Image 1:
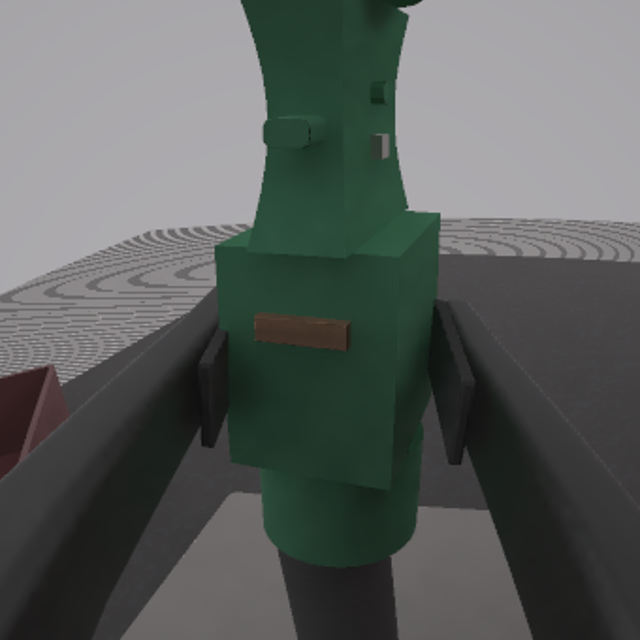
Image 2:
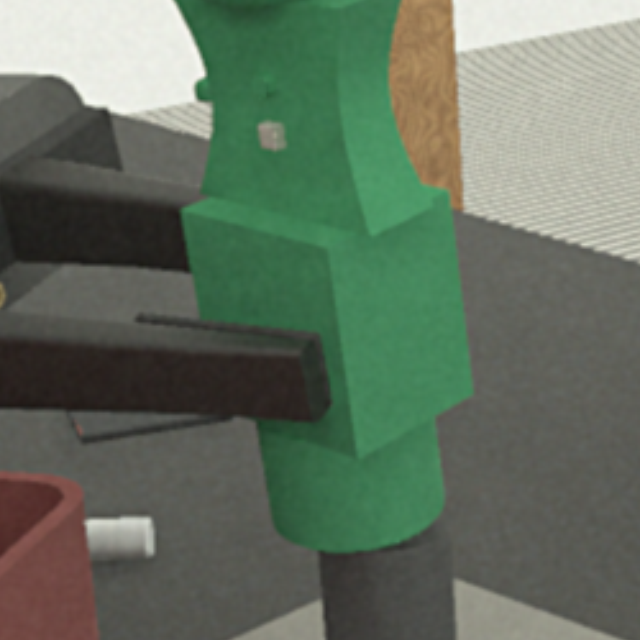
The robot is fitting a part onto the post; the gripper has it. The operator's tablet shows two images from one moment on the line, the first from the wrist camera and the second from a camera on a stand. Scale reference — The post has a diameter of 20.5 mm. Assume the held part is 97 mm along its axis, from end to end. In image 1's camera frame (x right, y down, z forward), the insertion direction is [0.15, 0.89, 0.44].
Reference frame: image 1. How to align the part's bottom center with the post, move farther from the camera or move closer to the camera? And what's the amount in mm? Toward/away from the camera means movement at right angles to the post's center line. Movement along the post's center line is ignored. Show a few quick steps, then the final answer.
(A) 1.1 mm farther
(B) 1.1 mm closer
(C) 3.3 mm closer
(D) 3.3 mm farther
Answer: Image 1: bottom at [339, 519], post at [330, 523]
Image 2: bottom at [357, 508], post at [383, 524]
Let g be the gap along the axis, d the offset away from image 1's camera, and s the offset to the right in image 1
s ≈ 1.8 mm
In image 1 it looks 0.5 mm out along the axis: 0.81 g + 0.59 d - 0.01 s = 0.5
In image 2 it looks -3.7 mm across the axis (right is positive): 0.91 d - 0.41 s = -3.7
Solving: g = 3.0 mm, d = -3.3 mm
Answer: D
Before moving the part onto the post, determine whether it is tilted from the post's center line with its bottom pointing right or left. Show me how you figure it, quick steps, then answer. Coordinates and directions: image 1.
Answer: Bottom at [339, 519]
50 mm back along its center line: [340, 228]
If it were straight, that would be at [295, 231]
The difference has a component of 44.0 px right
At about 7.05 px/mm, that's 44.0 / 7.05 = 6.2 mm
Its tail end leans asin(6.2 / 50) = 7° that way, so its bottom points left
Answer: left
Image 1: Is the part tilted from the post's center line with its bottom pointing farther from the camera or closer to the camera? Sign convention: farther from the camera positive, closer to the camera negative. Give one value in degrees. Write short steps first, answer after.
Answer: If it were straight, the part would be seen about 54° from end-on
It's seen about 54° from end-on
Its tail end leans 54 - 54 = 0°
Answer: 0
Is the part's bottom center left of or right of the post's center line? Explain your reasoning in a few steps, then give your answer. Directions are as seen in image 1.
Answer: Bottom at [339, 519], post at [330, 523]
Gap along the axis ≈ 3.0 mm
Pushed straight on, it lands at [341, 532]
Its miss has a component of 10.1 px right
Scale that way ≈ 5.63 px/mm
Offset = 10.1 / 5.63 = 1.8 mm
Answer: right
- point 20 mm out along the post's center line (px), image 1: [314, 426]
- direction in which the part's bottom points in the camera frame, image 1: [0.02, 0.89, 0.45]
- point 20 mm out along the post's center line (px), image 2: [375, 400]
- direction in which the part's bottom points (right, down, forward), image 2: [0.15, 0.92, 0.37]
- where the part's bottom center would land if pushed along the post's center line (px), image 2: [359, 526]
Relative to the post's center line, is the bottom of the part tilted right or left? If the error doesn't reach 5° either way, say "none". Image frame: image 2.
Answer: none
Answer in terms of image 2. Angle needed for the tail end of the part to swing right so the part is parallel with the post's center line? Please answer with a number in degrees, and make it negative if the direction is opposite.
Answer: 4
